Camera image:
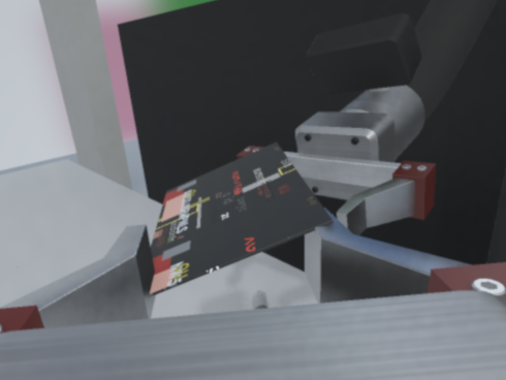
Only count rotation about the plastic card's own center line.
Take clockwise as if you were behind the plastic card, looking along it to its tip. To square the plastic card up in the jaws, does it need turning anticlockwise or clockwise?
Clockwise
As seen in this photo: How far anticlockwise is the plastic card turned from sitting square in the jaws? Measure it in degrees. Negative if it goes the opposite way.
19
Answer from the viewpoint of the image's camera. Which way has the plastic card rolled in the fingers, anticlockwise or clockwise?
Anticlockwise
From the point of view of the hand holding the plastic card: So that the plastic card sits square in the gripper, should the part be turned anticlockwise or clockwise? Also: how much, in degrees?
Clockwise, 19°
